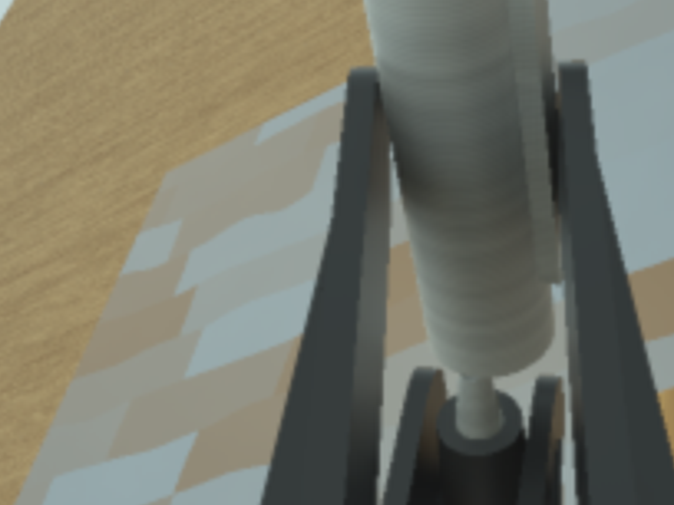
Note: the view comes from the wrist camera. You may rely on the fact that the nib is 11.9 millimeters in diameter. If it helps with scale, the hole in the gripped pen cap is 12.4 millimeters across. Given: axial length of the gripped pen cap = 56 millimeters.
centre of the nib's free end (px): [473, 369]
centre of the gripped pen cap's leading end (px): [491, 331]
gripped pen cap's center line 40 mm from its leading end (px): [451, 56]
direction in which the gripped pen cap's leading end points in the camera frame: [0.10, 0.74, 0.66]
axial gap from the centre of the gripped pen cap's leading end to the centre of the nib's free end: 5.3 mm
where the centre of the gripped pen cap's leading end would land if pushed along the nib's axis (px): [494, 361]
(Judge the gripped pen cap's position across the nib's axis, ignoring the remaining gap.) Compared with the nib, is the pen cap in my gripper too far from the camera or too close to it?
It's too far from the camera.
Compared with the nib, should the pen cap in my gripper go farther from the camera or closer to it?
It should go closer to the camera.
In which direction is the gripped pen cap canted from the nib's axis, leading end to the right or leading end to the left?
right
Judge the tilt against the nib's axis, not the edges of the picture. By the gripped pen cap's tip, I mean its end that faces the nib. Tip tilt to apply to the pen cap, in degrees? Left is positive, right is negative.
+2°
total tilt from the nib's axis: 2°
